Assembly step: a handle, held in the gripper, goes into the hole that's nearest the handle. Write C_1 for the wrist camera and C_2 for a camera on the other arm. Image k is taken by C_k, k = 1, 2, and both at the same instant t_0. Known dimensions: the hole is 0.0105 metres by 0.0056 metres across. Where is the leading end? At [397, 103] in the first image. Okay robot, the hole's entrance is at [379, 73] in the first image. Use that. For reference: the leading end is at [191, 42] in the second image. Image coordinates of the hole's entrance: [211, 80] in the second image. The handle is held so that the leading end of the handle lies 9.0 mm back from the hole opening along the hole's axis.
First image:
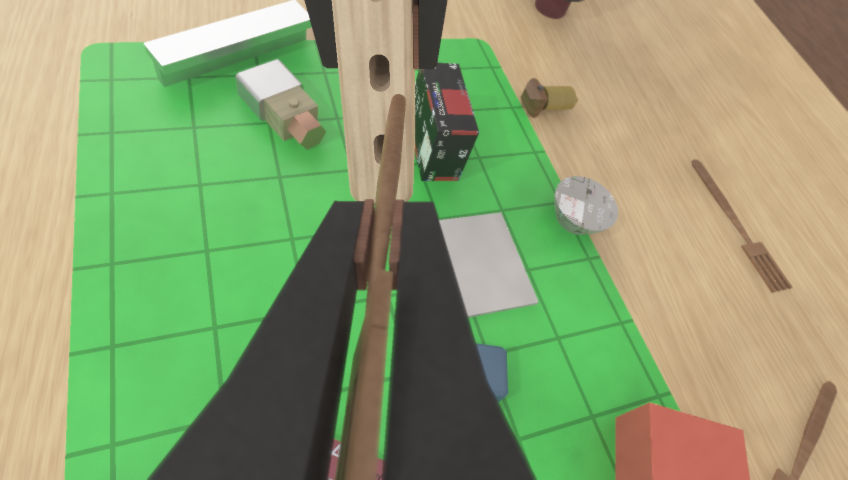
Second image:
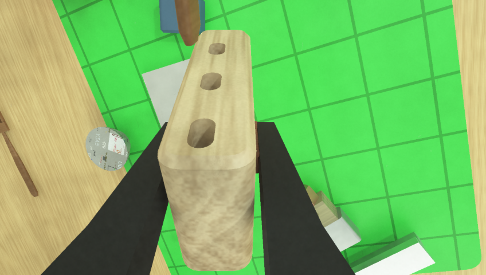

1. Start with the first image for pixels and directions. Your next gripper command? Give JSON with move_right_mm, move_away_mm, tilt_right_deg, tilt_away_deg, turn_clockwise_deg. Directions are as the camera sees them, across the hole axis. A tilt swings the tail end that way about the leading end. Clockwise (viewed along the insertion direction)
{"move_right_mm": -6.1, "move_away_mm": -3.9, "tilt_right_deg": 0, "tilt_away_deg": 0, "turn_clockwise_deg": -15}
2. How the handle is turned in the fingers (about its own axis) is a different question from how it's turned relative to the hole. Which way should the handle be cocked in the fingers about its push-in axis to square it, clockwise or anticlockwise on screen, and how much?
anticlockwise, 15°
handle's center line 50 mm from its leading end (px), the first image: [384, 206]
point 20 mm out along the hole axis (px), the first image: [373, 101]
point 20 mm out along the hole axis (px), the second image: [205, 4]
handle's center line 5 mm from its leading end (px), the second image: [189, 23]
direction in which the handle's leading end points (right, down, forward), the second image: [0.00, 0.78, 0.62]
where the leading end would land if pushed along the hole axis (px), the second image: [194, 72]
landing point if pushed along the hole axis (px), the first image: [398, 91]
